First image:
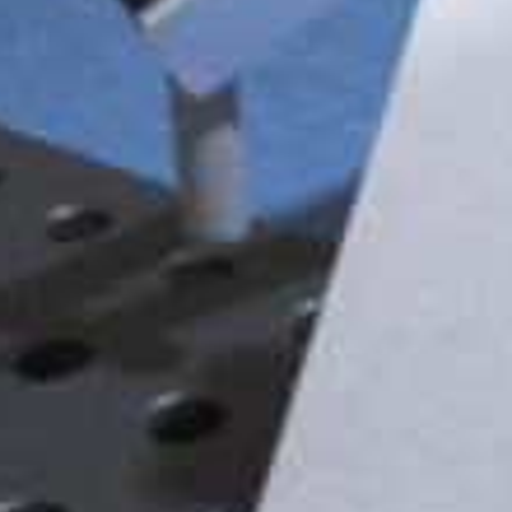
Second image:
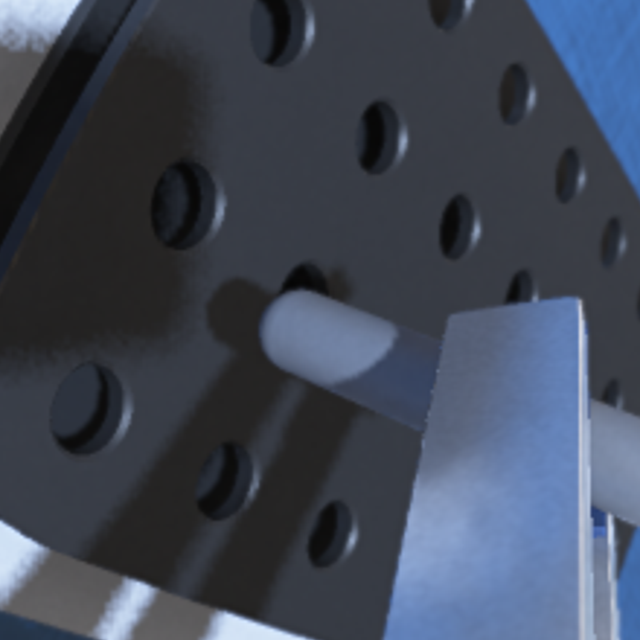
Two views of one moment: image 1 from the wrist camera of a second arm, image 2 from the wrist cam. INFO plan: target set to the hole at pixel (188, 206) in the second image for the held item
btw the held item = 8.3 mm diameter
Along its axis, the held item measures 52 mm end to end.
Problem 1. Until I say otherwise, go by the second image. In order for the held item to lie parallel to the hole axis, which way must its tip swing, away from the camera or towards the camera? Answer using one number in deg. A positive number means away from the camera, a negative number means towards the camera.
-1
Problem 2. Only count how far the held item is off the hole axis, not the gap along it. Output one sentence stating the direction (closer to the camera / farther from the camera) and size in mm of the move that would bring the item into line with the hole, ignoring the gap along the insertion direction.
Move it 3 mm farther from the camera.
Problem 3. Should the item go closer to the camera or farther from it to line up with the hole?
Farther
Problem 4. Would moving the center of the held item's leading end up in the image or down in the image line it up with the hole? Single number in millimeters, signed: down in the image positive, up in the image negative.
-10
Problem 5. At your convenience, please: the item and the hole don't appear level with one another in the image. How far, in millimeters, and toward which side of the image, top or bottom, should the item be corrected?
Toward the top, 10 mm
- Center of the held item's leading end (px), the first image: [219, 249]
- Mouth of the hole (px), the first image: [185, 416]
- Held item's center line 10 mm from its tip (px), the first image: [211, 174]
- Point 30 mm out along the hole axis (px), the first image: [141, 209]
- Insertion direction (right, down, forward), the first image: [0.06, 0.85, 0.52]
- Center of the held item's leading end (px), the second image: [272, 319]
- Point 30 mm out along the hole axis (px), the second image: [397, 239]
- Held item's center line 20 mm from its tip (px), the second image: [425, 384]
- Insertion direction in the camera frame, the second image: [-0.85, -0.19, 0.48]
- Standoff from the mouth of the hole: 19 mm
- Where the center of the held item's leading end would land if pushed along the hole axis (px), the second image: [152, 291]
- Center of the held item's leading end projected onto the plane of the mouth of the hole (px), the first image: [243, 374]
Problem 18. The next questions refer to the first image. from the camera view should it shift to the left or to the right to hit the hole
to the left
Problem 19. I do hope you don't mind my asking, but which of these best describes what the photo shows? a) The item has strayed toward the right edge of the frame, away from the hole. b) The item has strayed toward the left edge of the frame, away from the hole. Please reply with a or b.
a
